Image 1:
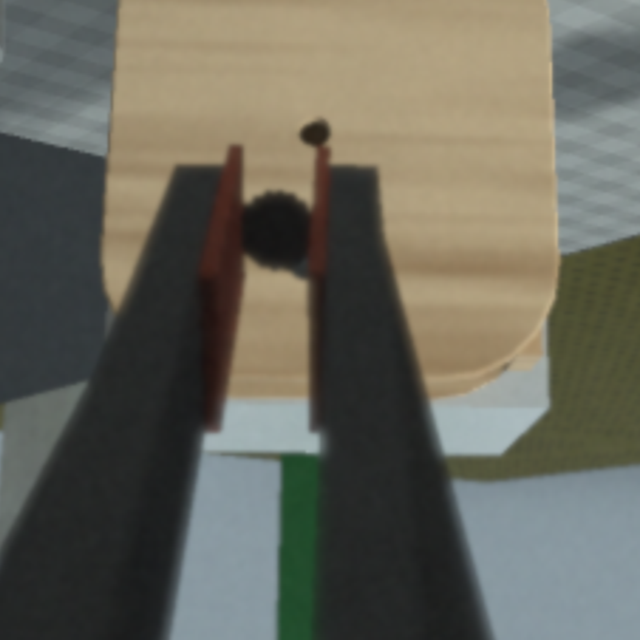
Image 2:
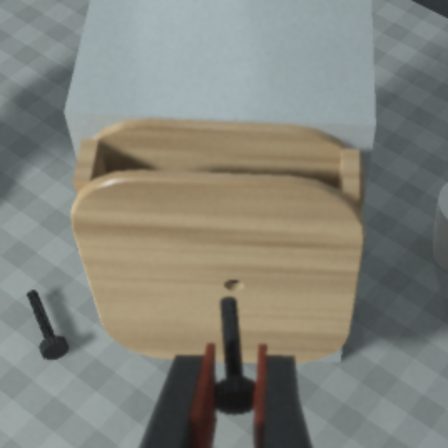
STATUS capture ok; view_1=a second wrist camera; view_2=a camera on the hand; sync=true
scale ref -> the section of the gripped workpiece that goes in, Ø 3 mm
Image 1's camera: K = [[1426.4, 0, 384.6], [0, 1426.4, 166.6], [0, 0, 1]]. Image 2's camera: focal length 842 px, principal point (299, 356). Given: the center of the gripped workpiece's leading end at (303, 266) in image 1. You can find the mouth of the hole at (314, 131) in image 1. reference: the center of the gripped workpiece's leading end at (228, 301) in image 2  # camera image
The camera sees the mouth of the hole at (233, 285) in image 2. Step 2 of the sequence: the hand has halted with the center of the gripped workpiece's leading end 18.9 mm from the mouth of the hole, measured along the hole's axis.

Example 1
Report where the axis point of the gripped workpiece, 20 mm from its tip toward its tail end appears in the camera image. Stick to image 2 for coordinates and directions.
(236, 401)
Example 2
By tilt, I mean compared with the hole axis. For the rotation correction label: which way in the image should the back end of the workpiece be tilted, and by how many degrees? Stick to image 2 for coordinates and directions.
Left, 7°
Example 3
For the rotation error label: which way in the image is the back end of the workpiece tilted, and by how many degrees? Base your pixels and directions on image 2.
Right, 7°
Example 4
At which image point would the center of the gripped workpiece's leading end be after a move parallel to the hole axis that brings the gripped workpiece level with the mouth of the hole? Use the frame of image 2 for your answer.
(235, 214)
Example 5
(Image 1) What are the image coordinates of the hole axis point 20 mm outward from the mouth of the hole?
(317, 68)
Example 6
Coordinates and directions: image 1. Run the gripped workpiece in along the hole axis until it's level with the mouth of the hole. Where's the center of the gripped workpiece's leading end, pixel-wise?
(302, 307)
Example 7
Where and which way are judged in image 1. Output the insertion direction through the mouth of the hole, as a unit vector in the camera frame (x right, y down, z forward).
[-0.06, 0.32, 0.95]
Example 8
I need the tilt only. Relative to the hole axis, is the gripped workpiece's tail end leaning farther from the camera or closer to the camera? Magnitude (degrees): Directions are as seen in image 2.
Closer, 5°
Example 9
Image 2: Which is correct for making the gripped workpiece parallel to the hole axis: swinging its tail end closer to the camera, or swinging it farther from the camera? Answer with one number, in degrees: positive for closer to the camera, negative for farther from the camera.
-5
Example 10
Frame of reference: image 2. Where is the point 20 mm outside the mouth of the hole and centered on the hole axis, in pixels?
(227, 371)
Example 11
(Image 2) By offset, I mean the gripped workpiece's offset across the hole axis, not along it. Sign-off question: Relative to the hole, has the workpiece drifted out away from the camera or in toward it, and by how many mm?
In toward the camera, 22 mm
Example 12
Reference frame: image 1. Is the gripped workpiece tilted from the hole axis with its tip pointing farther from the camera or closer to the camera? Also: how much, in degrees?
Farther, 5°
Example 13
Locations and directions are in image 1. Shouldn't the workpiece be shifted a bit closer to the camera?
No
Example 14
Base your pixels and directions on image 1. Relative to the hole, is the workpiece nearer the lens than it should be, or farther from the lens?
Nearer
